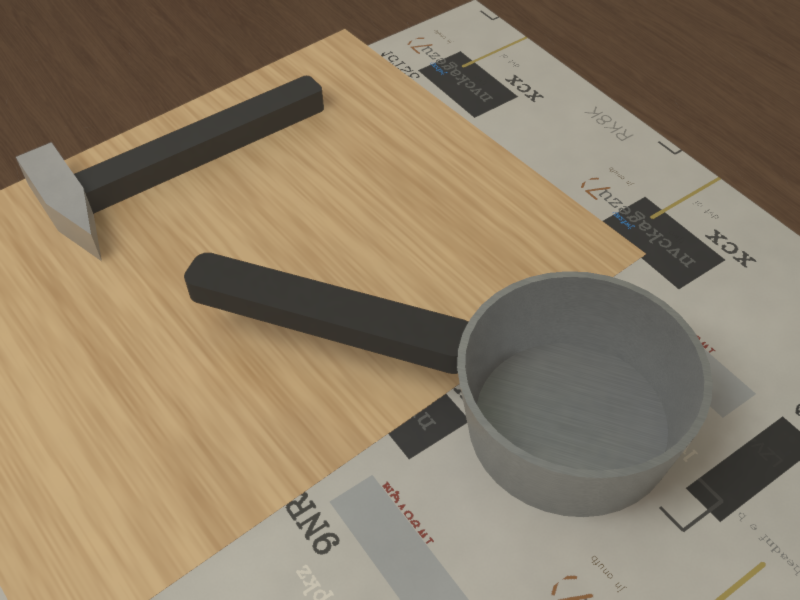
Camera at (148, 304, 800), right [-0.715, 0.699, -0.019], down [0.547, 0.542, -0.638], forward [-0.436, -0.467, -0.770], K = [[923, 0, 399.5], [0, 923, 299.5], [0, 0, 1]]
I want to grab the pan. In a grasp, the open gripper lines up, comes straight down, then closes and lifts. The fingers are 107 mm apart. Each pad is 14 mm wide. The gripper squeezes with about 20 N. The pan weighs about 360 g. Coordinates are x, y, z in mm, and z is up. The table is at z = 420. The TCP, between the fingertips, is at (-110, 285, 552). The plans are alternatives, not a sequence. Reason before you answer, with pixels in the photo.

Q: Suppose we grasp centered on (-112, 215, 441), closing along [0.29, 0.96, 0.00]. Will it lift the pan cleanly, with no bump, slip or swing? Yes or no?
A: Open fingertips: (612, 305) and (757, 473)
Their height above the table: 21 mm
Way in: clear.
The fingers overlap it by 27 mm from their tips.
They meet a corner or a slope.
That's too steep for friction to hold.
Answer: No

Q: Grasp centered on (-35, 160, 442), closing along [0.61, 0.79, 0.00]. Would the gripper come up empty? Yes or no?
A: Open fingertips: (462, 320) and (503, 517)
Their height above the table: 22 mm
Way in: clear.
The fingers overlap it by 25 mm from their tips.
Width at the pads: 79 mm
Once gripped, the pads press on it head-on.
Weight: about 360 g
Center of mass: (546, 393), 34 mm horizontally from the middle of where it's gripped
The pads can hold that.
Answer: No

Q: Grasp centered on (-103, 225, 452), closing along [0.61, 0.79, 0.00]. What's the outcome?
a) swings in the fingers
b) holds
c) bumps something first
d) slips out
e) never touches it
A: Open fingertips: (655, 303) and (732, 501)
Their height above the table: 32 mm
Way in: clear.
The fingers overlap it by 16 mm from their tips.
They meet a corner or a slope.
That's too steep for friction to hold.
Answer: d

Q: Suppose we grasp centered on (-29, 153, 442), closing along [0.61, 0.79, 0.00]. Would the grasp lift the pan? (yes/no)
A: Open fingertips: (443, 318) and (481, 514)
Their height above the table: 22 mm
Way in: clear.
The fingers overlap it by 26 mm from their tips.
Width at the pads: 32 mm
Once gripped, the pads press on it head-on.
Weight: about 360 g
Center of mass: (546, 393), 39 mm horizontally from the middle of where it's gripped
The pads can hold that.
Answer: yes
